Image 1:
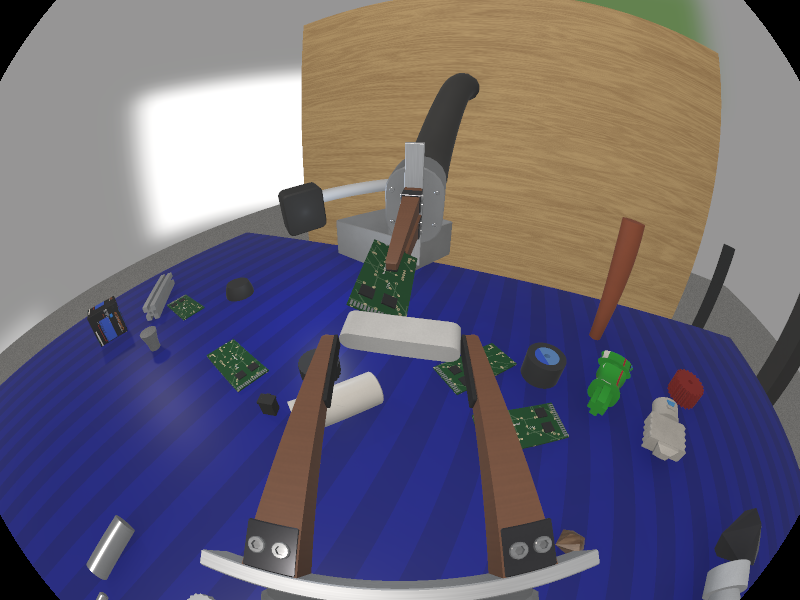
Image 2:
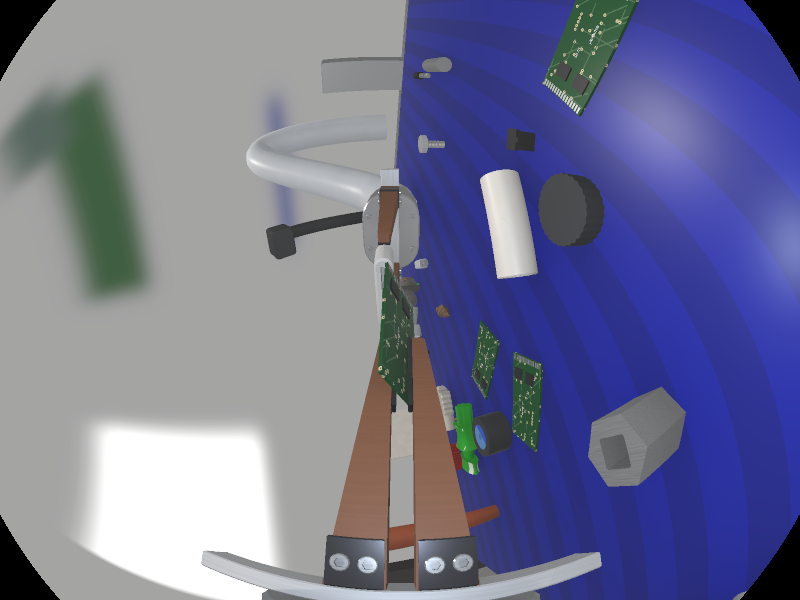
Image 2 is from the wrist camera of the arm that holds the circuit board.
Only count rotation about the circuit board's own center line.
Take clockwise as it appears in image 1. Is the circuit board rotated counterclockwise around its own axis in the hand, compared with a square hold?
No
